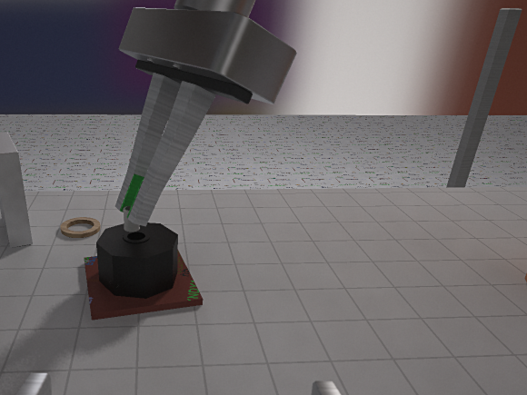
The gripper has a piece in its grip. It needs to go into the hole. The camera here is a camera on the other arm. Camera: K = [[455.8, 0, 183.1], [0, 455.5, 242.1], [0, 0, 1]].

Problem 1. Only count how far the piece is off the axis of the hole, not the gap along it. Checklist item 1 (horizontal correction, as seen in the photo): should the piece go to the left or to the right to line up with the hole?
Right
